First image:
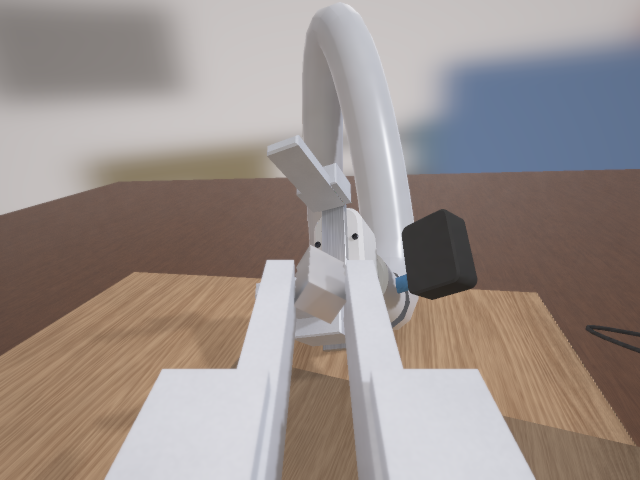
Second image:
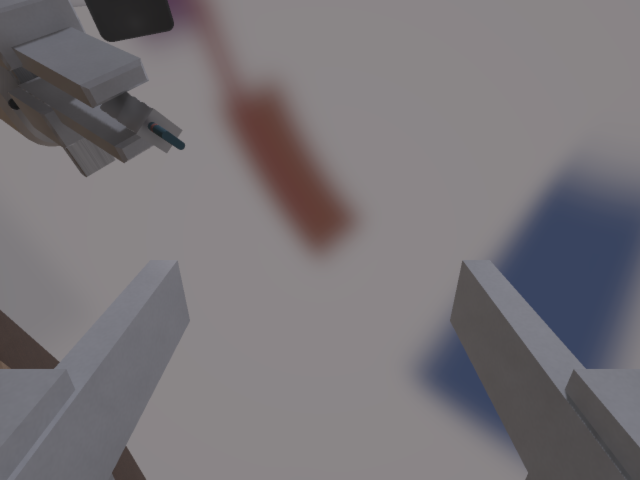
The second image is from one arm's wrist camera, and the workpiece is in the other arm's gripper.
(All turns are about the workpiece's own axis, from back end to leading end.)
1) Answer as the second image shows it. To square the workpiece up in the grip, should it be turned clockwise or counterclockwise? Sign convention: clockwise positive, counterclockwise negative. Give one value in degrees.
29.9
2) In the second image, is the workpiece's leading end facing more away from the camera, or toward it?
toward
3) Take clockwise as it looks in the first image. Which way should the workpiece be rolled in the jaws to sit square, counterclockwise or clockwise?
counterclockwise
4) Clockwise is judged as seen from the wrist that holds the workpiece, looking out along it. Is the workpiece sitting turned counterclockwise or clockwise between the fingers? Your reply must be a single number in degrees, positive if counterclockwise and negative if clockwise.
-29.9
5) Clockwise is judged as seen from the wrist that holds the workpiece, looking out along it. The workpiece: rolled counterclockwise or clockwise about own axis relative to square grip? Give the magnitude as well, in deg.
clockwise, 29.9°
